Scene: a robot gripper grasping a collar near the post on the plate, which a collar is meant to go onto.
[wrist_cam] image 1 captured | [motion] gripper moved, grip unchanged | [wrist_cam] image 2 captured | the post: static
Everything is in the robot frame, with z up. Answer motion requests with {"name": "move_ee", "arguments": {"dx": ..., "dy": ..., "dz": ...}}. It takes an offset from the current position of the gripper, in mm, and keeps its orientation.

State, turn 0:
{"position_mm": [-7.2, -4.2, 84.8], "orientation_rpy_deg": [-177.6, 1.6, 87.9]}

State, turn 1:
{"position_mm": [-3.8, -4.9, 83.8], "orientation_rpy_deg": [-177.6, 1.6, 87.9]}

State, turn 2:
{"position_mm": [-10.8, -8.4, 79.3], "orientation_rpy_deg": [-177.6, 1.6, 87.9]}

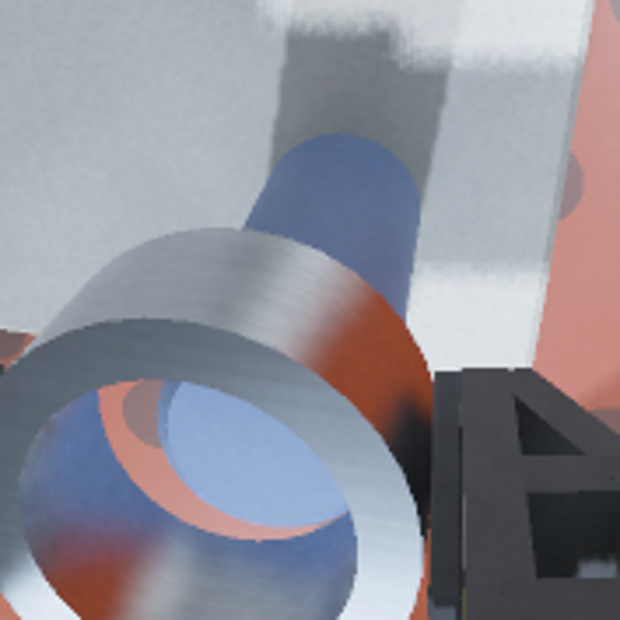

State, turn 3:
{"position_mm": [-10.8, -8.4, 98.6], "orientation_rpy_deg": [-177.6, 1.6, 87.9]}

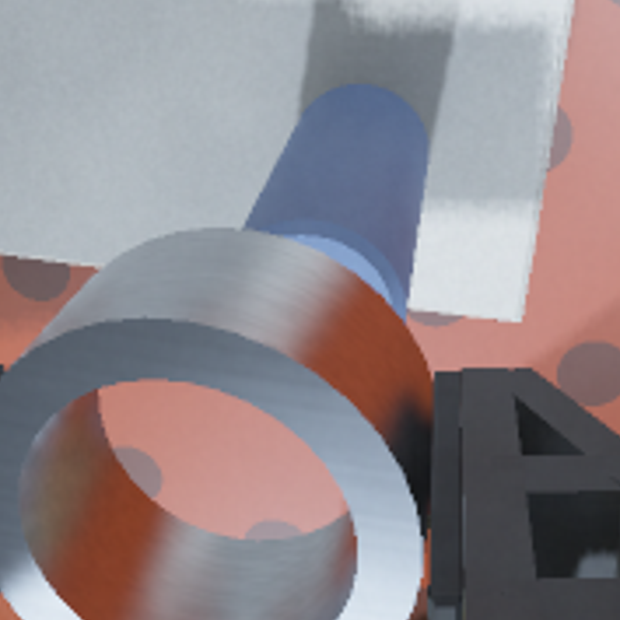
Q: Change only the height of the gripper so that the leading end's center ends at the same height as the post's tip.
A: {"name": "move_ee", "arguments": {"dx": 0.0, "dy": 0.0, "dz": -27.7}}

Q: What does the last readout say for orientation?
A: [-177.6, 1.6, 87.9]

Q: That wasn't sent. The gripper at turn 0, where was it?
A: [-7.2, -4.2, 84.8]

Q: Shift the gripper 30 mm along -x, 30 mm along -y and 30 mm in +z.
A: {"name": "move_ee", "arguments": {"dx": -30.0, "dy": -30.0, "dz": 30.0}}
